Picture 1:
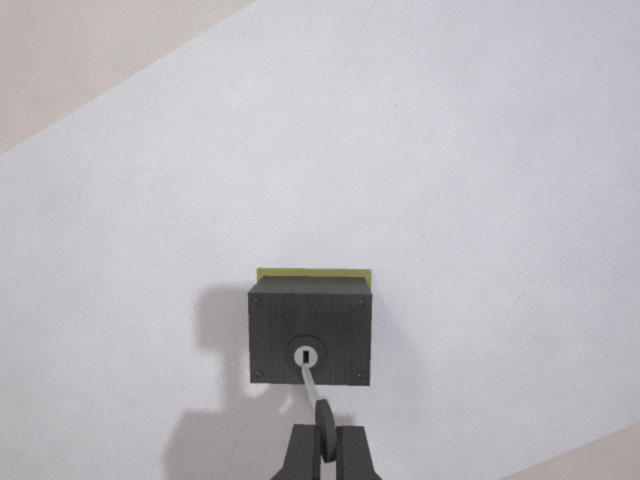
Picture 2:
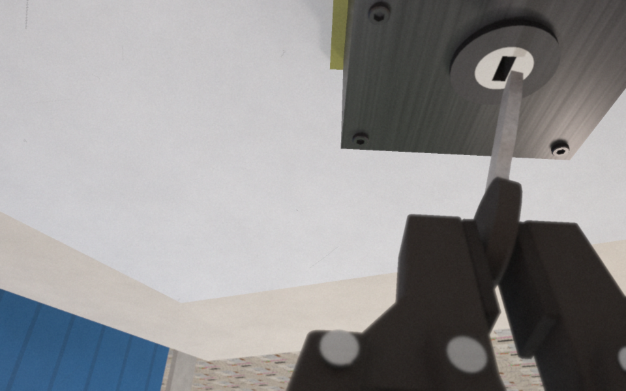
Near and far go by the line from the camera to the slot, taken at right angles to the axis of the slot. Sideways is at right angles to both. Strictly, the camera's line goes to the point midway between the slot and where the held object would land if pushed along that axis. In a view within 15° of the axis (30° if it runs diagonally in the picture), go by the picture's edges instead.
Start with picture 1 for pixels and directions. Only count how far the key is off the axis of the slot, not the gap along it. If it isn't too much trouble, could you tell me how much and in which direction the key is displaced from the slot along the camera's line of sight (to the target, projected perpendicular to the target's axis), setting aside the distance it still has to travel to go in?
3.7 mm away from the camera
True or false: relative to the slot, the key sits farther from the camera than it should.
True
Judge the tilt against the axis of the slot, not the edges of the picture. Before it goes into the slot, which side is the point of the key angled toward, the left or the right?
It's angled toward the left.
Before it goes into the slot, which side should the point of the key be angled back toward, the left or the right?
It should be angled back toward the right.
